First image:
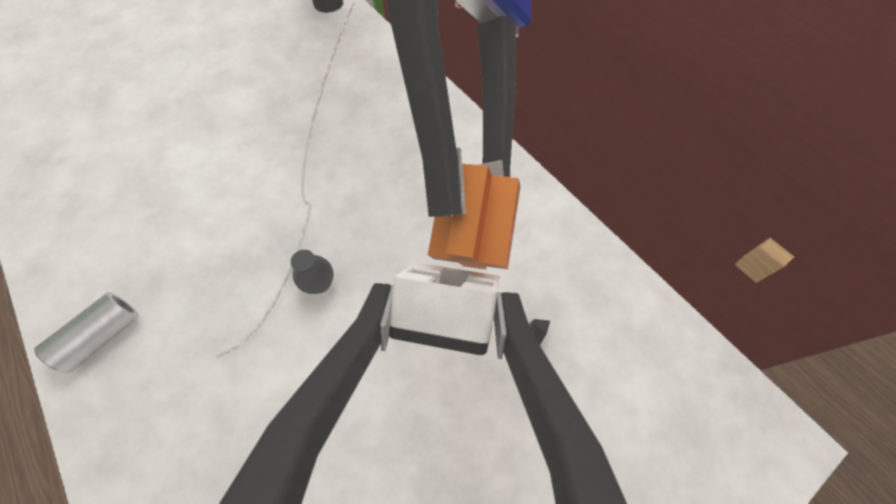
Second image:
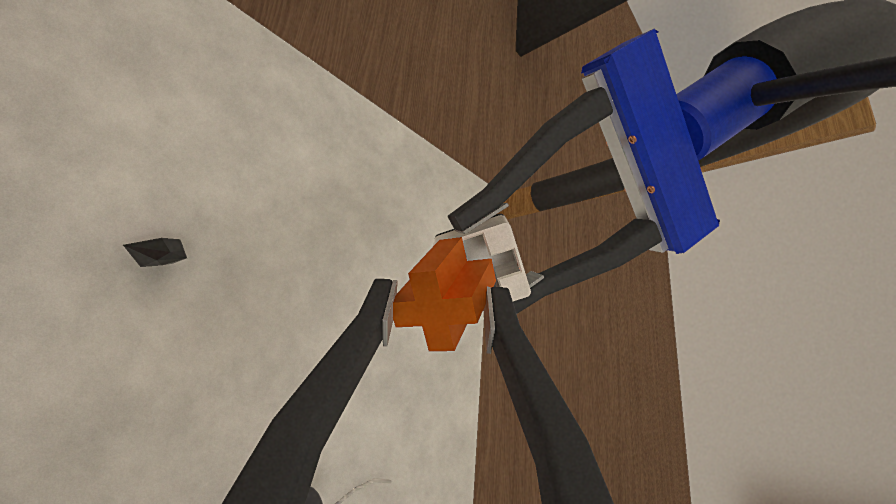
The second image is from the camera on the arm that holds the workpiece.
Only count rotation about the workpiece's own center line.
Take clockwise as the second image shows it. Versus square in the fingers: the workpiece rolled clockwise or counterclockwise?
Counterclockwise
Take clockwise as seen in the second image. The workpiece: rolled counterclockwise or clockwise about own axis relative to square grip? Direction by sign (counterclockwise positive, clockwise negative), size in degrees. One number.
17
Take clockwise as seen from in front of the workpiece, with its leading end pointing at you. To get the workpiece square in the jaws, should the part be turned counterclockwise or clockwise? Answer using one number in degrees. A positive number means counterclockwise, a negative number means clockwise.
17
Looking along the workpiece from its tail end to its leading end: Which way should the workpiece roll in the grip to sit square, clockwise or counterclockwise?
Clockwise
